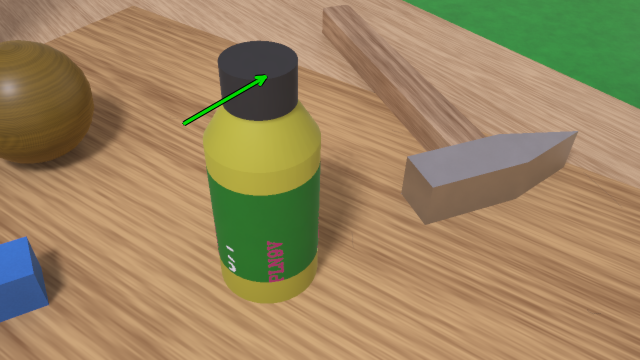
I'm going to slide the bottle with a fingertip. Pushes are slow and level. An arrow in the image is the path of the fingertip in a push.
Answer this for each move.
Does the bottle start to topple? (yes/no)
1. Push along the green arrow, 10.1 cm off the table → yes
